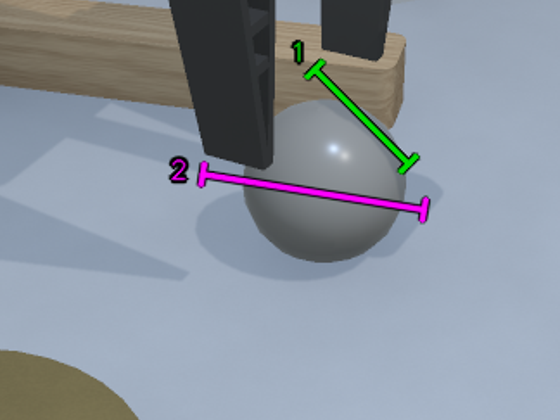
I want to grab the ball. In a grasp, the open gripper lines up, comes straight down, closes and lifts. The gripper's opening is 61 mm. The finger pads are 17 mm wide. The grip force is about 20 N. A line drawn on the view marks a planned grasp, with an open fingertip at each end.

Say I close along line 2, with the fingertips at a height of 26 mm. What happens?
It's held firmly, and lifts cleanly.
